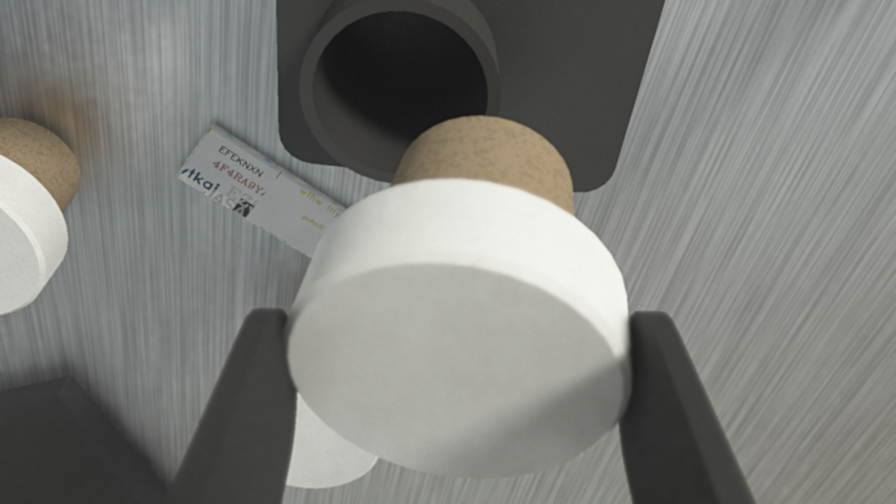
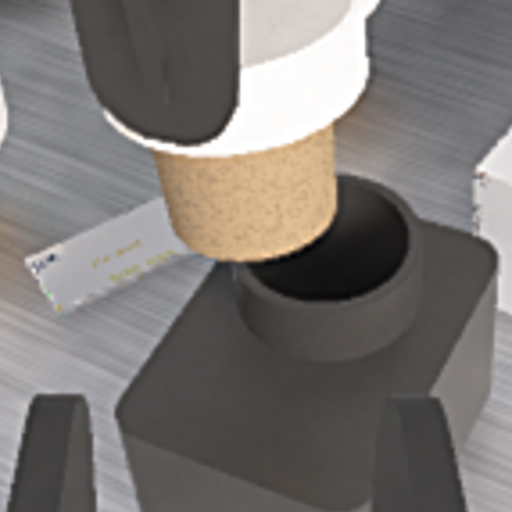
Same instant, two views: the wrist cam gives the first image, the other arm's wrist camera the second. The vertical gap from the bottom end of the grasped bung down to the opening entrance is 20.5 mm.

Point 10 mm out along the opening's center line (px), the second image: (323, 202)
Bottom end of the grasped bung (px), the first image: (483, 192)
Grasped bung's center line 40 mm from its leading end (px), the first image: (452, 384)
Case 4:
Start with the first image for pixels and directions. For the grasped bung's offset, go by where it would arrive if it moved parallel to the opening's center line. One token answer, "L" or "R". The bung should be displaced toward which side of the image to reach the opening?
L
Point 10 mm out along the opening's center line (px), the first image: (396, 123)
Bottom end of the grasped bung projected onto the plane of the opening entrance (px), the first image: (480, 134)
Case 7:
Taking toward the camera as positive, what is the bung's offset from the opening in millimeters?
-6.8 mm
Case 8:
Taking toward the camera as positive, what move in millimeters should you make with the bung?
6.8 mm
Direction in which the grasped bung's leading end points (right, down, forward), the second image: [0.14, 0.77, 0.62]
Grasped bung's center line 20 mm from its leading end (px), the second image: (238, 111)
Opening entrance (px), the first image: (400, 98)
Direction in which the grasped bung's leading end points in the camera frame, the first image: [0.13, -0.66, 0.74]
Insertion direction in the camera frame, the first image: [0.01, -0.60, 0.80]
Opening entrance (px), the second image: (325, 239)
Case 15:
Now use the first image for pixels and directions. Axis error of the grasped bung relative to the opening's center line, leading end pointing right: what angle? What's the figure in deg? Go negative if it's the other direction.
7
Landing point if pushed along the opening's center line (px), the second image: (262, 287)
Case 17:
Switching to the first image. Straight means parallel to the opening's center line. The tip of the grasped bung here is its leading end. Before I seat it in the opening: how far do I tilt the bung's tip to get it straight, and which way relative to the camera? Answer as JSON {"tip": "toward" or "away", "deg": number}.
{"tip": "away", "deg": 5}
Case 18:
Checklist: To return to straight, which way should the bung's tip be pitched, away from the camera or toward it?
The tip should be pitched 5° away from the camera.
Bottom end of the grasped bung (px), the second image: (253, 208)
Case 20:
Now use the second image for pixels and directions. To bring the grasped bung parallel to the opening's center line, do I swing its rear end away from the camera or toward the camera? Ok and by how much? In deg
Toward, 9°
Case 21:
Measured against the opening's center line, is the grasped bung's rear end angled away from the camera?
Yes
